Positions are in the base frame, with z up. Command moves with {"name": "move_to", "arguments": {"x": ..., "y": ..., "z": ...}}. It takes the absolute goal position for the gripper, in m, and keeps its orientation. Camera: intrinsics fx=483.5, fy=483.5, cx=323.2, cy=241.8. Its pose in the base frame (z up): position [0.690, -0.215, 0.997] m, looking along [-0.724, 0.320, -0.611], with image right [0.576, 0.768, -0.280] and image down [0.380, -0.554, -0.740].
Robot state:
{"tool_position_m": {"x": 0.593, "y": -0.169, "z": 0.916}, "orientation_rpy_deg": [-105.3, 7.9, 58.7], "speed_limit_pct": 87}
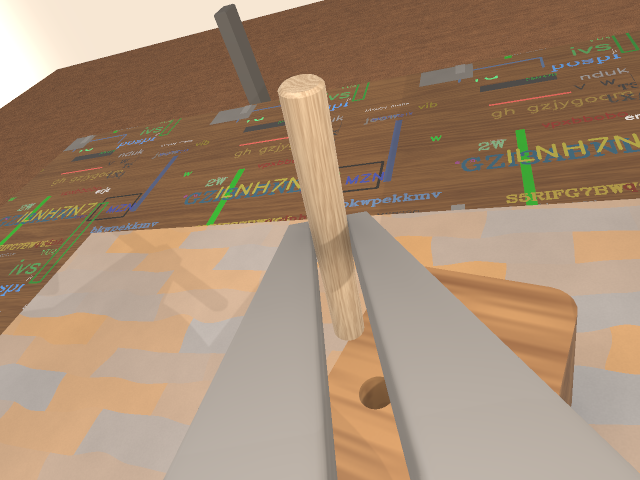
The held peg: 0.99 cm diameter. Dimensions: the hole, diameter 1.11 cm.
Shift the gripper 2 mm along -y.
{"name": "move_to", "arguments": {"x": 0.593, "y": -0.171, "z": 0.916}}
